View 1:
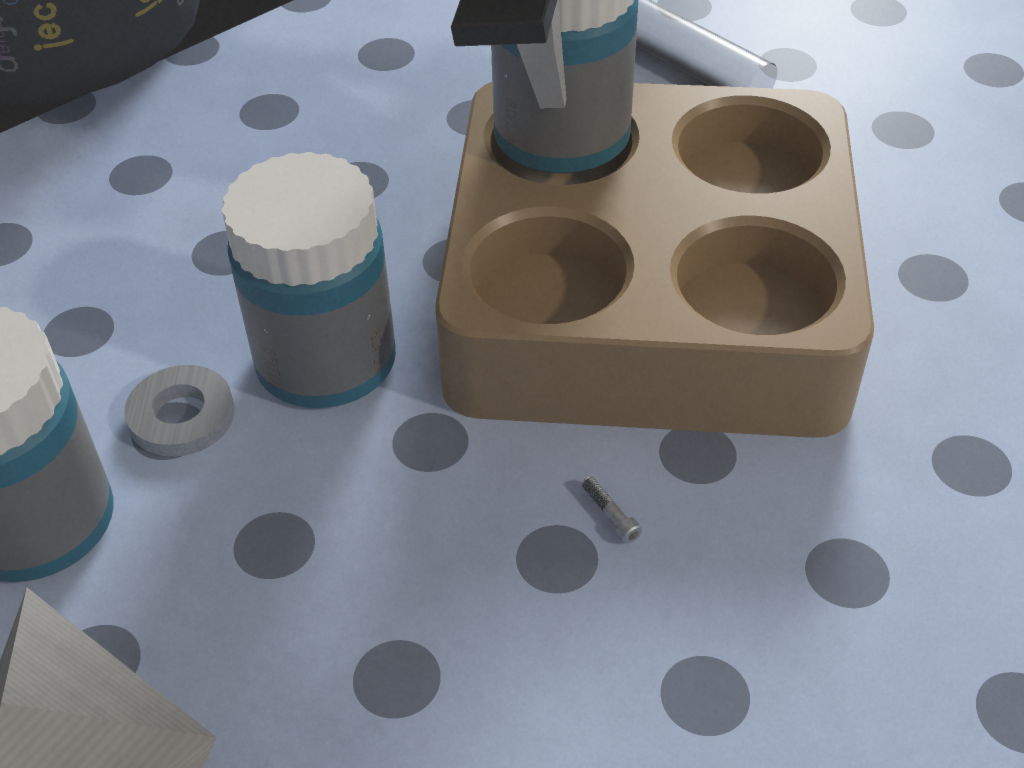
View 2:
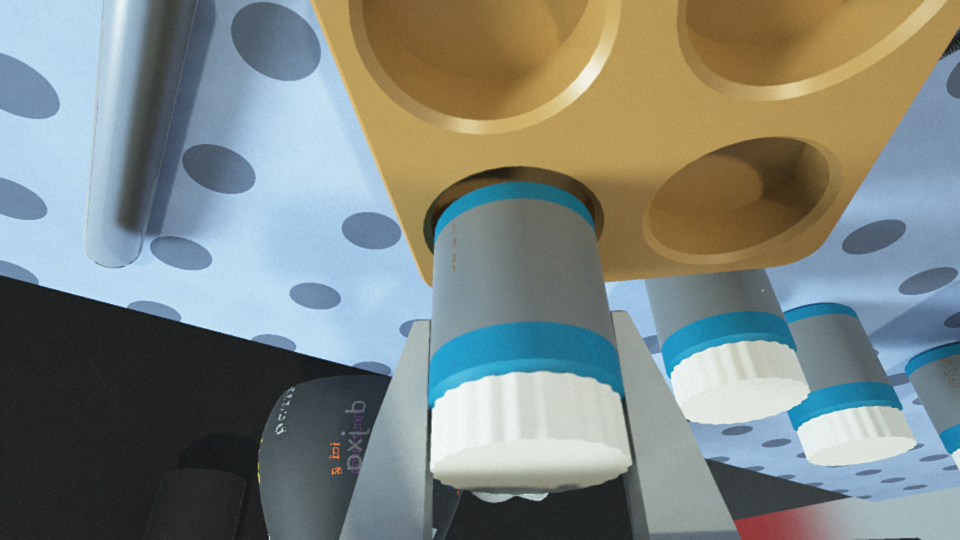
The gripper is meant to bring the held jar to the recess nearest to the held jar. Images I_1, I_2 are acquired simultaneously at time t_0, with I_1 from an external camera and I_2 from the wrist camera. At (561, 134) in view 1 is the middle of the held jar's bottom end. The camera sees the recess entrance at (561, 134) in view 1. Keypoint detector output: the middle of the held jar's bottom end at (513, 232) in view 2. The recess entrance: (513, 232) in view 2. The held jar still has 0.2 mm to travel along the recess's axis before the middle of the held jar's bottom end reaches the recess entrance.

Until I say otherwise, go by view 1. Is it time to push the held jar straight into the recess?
Yes. It's lined up and straight, so push it straight in.
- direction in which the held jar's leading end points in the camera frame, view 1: [0.02, 0.67, 0.74]
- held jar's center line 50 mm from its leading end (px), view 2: (526, 419)
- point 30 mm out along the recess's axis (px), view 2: (520, 333)
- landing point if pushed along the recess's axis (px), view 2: (513, 231)
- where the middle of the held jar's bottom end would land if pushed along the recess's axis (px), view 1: (561, 134)
